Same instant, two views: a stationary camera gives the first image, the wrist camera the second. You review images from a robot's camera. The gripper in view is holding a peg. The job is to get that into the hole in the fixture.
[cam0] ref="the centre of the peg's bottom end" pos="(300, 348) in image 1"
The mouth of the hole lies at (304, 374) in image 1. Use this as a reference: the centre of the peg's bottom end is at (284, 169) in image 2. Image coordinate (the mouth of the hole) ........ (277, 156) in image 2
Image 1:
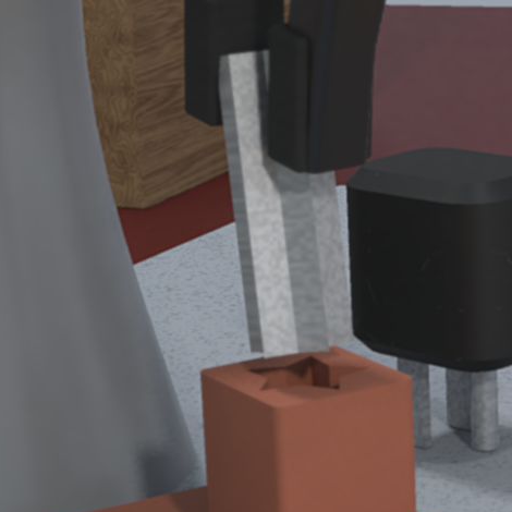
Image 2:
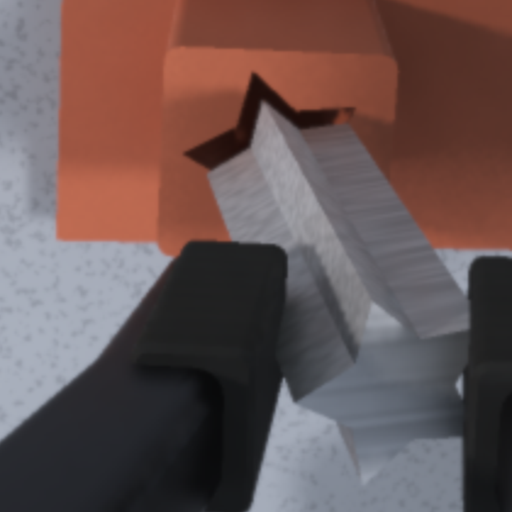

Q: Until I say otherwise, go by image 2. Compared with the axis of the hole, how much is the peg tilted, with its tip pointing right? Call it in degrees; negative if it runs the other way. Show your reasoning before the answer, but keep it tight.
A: Tip at (284, 169)
30 mm back along its center line: (354, 305)
If it were straight, that would be at (293, 299)
The difference has a component of 61.2 px right
At about 12.01 px/mm, that's 61.2 / 12.01 = 5.1 mm
Its rear end leans asin(5.1 / 30) = 10° that way, so its tip points left
Answer: -10
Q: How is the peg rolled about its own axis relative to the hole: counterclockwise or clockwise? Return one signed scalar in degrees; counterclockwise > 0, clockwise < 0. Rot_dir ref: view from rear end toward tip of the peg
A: 2
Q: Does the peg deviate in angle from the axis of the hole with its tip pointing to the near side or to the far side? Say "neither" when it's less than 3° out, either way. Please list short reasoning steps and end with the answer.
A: Tip at (284, 169)
30 mm back along its center line: (354, 305)
If it were straight, that would be at (293, 299)
The difference has a component of 13.0 px to the far side
At about 10.97 px/mm, that's 13.0 / 10.97 = 1.2 mm
Its rear end leans asin(1.2 / 30) = 2° that way, so its tip points to the near side
Answer: neither
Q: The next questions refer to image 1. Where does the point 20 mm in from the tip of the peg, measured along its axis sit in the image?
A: (284, 213)
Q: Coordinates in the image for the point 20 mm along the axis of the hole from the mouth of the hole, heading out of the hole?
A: (298, 242)
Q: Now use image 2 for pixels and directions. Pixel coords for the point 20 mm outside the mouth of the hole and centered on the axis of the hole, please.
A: (281, 233)
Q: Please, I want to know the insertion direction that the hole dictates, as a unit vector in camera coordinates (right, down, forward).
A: [-0.13, -0.23, 0.96]
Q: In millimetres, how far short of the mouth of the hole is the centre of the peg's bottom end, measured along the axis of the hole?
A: 3.8 mm
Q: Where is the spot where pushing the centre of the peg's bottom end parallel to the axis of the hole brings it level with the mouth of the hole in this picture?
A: (283, 156)
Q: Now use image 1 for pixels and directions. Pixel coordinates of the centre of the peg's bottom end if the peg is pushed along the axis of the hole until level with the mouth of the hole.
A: (301, 373)
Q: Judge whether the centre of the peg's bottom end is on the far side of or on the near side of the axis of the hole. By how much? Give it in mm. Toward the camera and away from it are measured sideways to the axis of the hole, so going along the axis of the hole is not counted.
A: far side, 0.6 mm
